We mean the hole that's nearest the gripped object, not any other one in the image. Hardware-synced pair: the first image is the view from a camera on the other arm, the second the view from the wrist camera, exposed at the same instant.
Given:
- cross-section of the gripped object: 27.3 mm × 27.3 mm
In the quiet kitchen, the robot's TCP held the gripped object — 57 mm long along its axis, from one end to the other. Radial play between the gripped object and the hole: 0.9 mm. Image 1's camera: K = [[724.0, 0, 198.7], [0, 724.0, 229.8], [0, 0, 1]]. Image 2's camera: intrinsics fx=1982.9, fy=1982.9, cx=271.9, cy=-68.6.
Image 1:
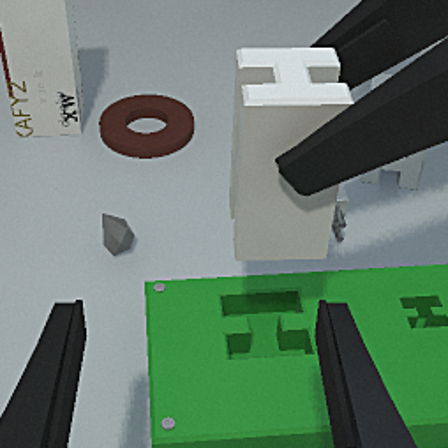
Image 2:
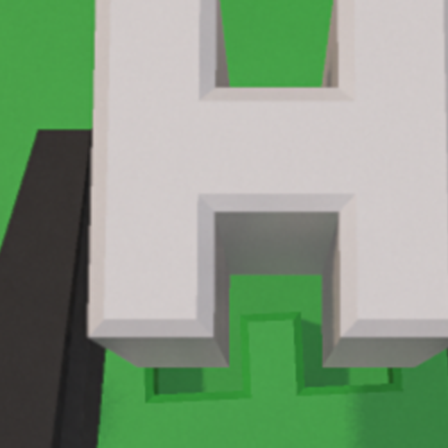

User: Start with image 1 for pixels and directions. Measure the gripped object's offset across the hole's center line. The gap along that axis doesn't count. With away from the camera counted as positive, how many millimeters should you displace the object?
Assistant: -1 mm
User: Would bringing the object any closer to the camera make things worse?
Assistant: No
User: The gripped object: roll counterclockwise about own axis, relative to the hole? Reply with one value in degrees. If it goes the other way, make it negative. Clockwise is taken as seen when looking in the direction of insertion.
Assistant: -3
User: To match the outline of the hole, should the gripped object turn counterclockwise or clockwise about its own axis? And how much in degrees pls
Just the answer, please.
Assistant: 3° counterclockwise
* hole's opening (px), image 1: (265, 321)
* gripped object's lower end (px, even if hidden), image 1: (275, 231)
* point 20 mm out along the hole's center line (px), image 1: (269, 283)
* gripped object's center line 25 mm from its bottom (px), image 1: (282, 168)
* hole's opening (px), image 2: (268, 267)
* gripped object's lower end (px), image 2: (275, 230)
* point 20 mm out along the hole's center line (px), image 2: (267, 251)
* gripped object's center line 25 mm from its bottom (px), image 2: (276, 200)
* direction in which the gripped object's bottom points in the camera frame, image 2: [0.00, 0.25, 0.97]
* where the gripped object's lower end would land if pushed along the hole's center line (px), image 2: (275, 267)
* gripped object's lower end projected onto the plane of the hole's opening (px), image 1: (265, 319)
